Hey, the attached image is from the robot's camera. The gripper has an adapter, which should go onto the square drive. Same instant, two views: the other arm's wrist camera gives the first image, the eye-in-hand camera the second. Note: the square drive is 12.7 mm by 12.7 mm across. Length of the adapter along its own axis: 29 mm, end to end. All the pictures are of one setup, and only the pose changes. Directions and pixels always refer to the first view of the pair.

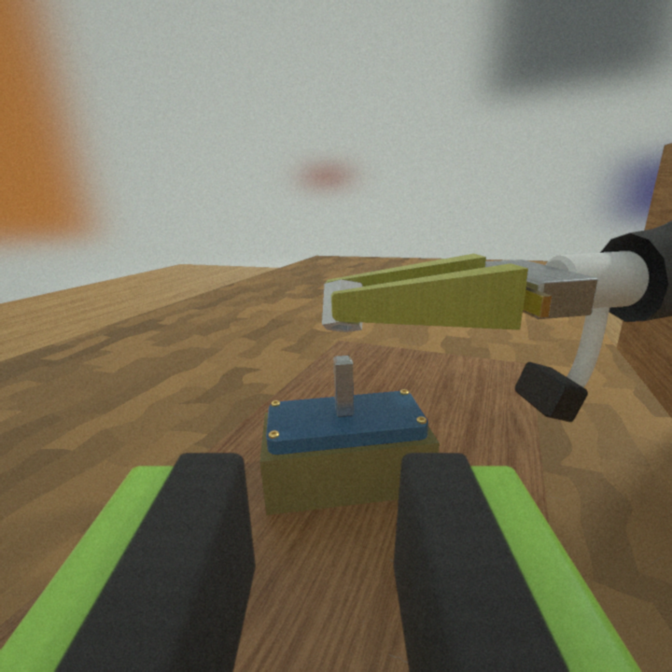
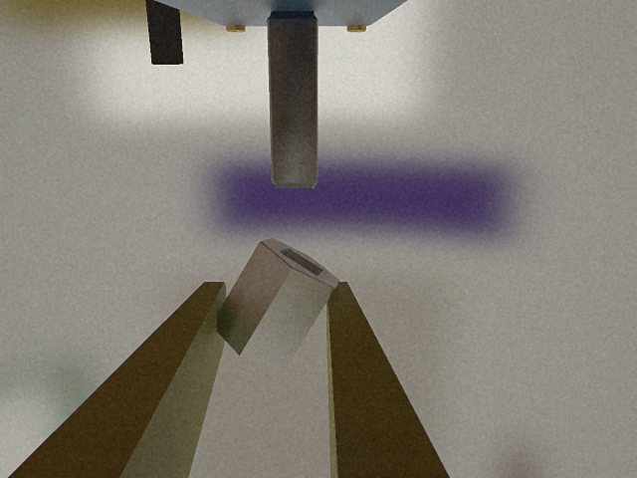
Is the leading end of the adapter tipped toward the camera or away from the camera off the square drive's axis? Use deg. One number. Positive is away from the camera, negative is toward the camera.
-32.0
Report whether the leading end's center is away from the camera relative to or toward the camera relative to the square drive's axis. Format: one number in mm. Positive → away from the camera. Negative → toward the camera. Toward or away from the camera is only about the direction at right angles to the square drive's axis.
-1.5
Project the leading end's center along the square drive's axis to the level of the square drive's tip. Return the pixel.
(343, 359)
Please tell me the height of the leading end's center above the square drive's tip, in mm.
23.3 mm

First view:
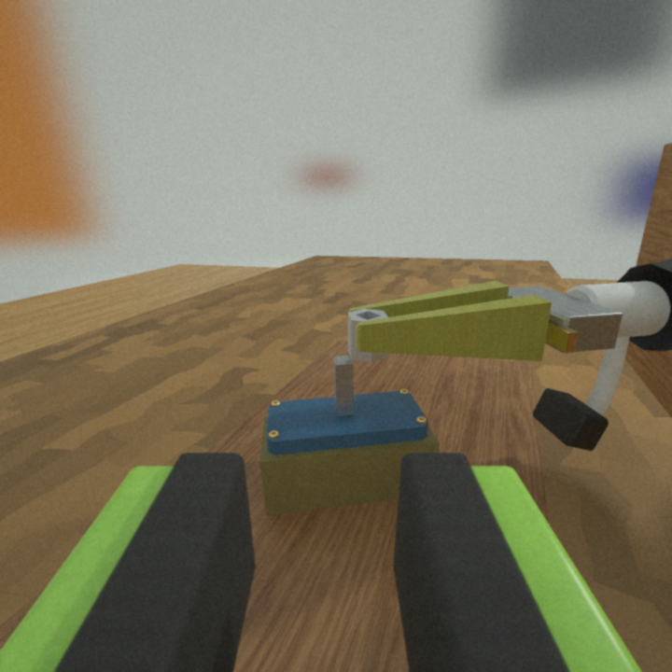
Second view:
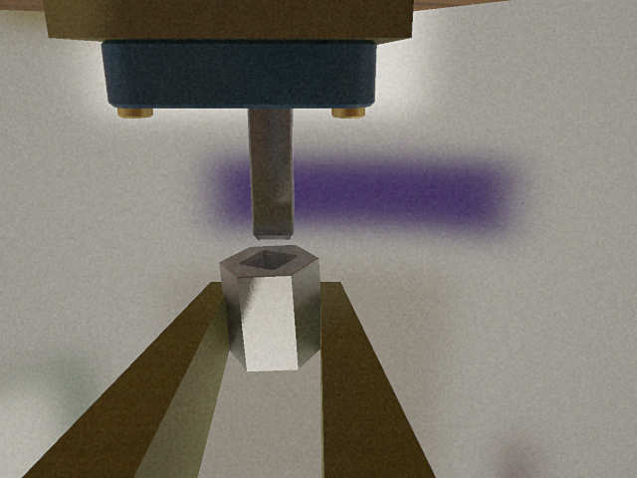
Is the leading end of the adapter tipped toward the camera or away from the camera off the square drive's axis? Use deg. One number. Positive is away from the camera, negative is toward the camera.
2.8
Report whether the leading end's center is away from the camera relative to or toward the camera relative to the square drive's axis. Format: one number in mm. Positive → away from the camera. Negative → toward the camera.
3.2
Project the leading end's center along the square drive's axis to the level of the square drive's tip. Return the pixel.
(366, 356)
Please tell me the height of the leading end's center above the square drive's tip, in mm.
1.6 mm

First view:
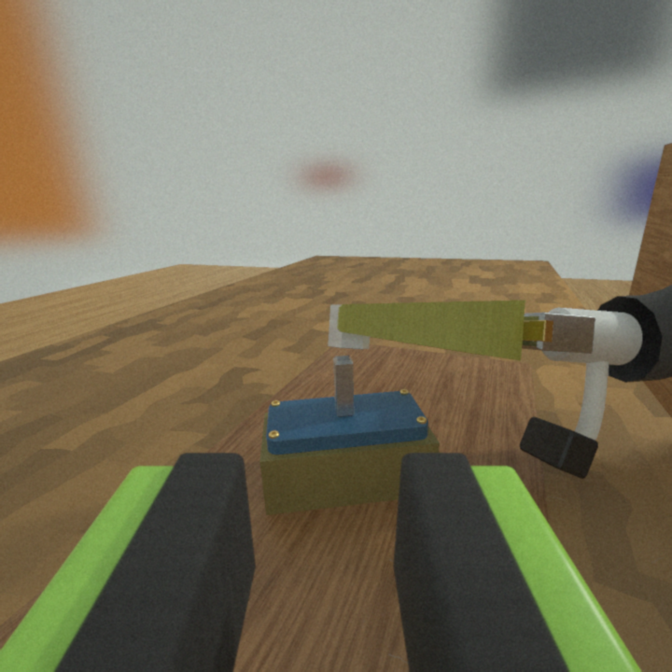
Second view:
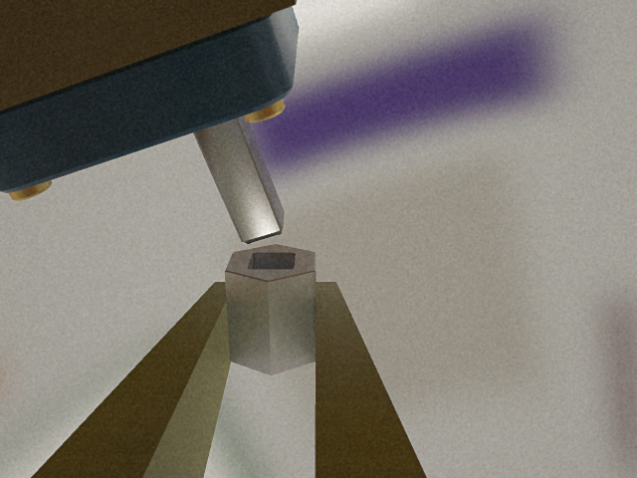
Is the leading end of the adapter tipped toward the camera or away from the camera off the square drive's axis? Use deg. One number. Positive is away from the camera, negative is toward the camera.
-19.0
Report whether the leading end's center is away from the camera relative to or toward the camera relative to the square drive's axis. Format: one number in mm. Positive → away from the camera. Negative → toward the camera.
1.0
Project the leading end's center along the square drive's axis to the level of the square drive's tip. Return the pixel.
(348, 357)
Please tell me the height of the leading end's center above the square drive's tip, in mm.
7.5 mm

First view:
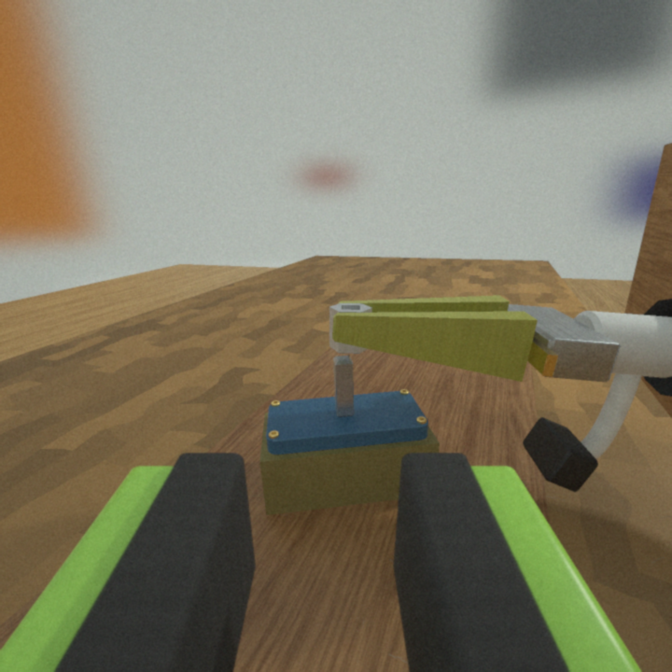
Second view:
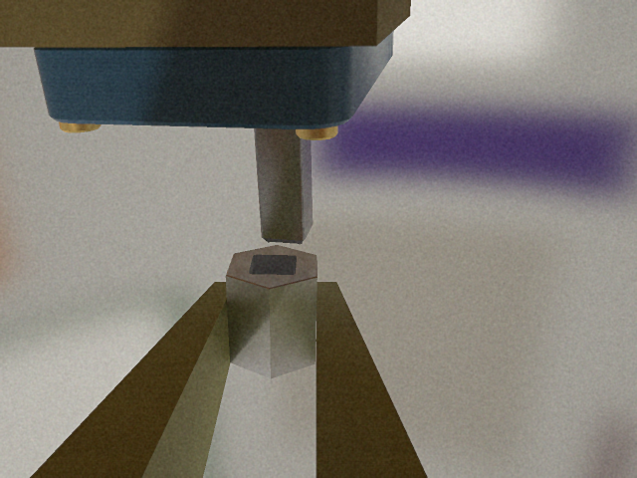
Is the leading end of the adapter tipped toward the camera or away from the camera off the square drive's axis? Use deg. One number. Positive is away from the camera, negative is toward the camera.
-2.2
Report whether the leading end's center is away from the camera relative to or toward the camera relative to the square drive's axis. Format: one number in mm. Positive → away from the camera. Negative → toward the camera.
4.0
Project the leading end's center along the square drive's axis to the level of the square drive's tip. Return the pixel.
(350, 355)
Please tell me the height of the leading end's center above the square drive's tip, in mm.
6.5 mm

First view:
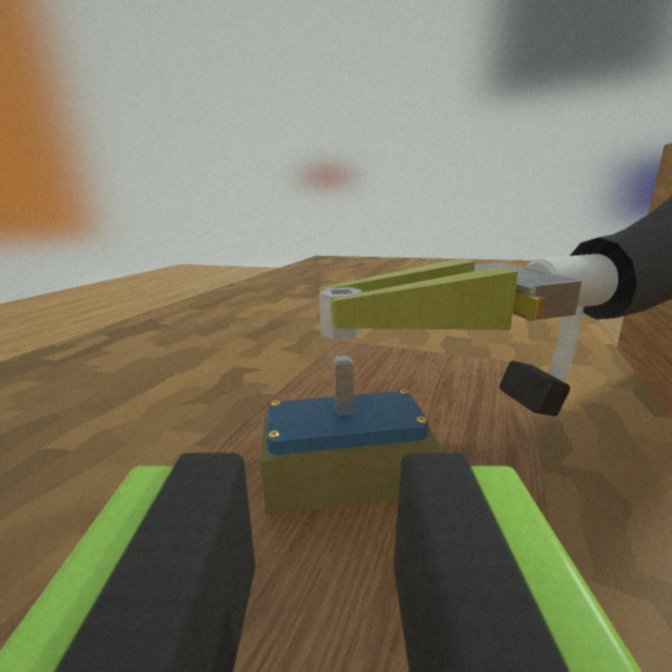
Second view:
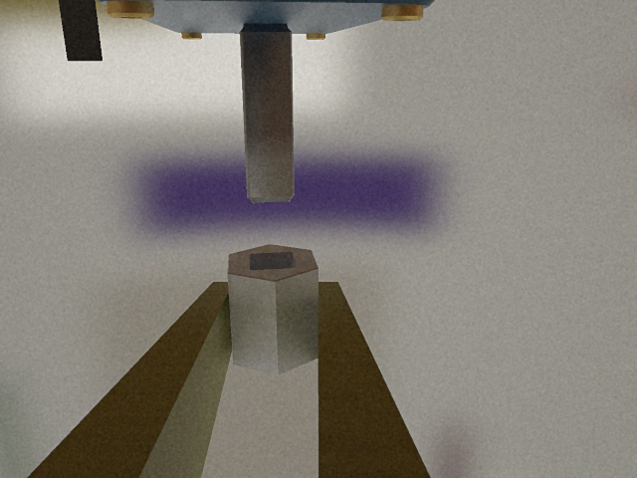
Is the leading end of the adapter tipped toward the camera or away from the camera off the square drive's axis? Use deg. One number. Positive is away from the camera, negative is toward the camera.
0.1
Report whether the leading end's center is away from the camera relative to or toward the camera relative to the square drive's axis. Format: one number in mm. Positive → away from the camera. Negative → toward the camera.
-0.1
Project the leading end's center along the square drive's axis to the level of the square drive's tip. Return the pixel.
(342, 358)
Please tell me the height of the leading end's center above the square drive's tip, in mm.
18.8 mm

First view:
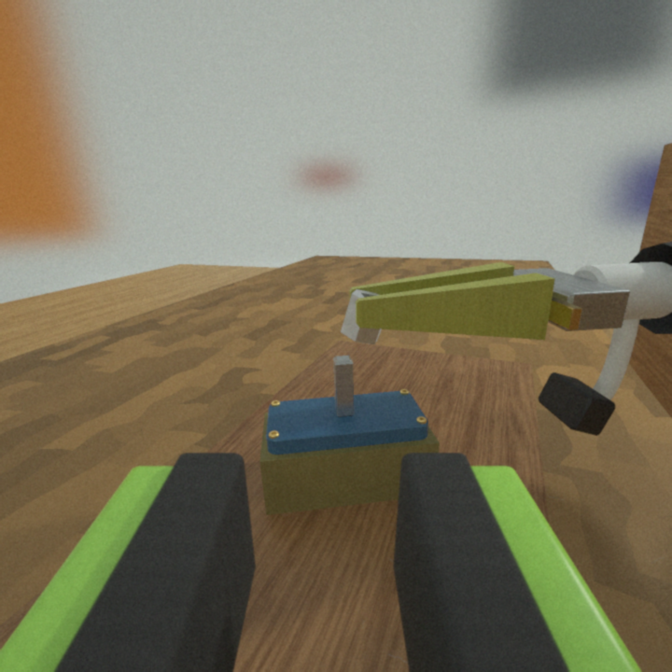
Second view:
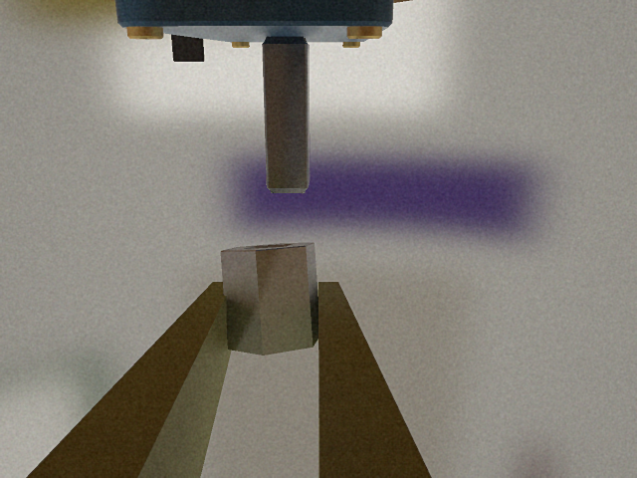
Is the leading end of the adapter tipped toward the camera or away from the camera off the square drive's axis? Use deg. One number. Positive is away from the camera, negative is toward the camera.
2.2
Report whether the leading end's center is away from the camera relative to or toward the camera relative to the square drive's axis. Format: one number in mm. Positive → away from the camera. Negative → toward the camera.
7.1
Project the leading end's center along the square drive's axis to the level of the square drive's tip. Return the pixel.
(359, 354)
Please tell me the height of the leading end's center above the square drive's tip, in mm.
14.3 mm
